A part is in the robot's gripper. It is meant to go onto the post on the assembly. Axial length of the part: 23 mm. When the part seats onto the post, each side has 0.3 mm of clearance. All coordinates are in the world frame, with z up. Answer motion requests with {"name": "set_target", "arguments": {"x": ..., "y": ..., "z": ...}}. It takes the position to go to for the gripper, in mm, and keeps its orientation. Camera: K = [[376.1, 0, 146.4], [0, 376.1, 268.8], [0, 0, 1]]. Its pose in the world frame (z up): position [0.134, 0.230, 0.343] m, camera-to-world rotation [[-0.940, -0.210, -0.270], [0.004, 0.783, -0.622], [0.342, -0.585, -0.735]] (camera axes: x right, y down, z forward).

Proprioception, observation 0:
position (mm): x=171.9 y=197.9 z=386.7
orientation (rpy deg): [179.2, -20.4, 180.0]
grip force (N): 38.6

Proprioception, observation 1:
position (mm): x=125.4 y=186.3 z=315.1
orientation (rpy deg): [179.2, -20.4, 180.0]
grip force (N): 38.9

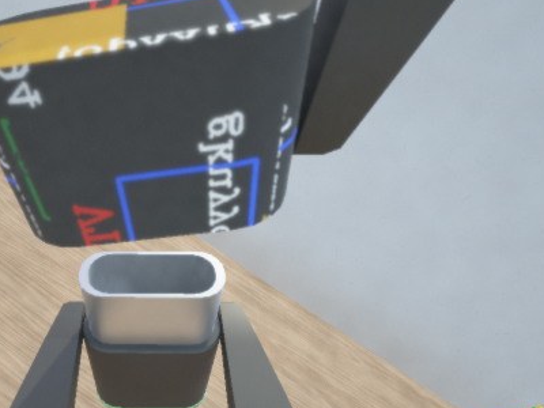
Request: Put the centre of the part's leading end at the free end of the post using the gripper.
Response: {"name": "set_target", "arguments": {"x": 115.2, "y": 177.8, "z": 287.8}}
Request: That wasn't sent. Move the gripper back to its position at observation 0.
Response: {"name": "set_target", "arguments": {"x": 171.9, "y": 197.9, "z": 386.7}}
